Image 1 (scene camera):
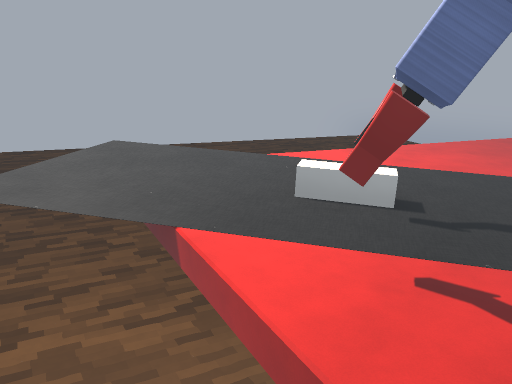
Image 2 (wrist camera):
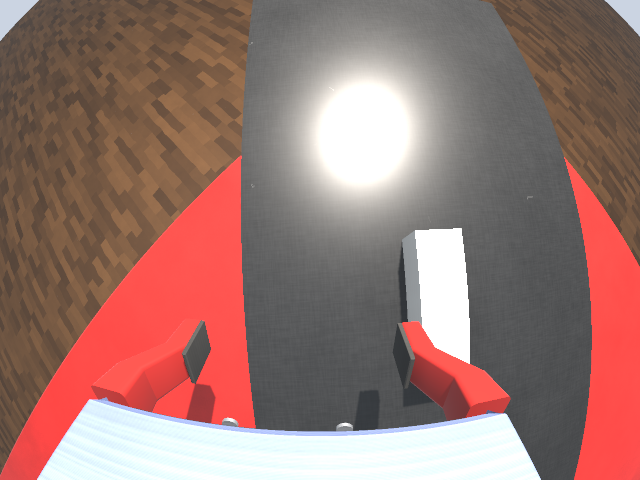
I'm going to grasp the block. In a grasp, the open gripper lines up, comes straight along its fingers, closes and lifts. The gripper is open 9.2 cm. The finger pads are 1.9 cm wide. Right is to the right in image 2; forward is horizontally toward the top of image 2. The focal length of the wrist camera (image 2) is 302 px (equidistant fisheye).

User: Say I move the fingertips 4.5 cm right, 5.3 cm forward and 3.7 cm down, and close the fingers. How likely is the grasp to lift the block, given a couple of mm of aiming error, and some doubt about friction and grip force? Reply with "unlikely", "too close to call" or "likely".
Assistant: unlikely
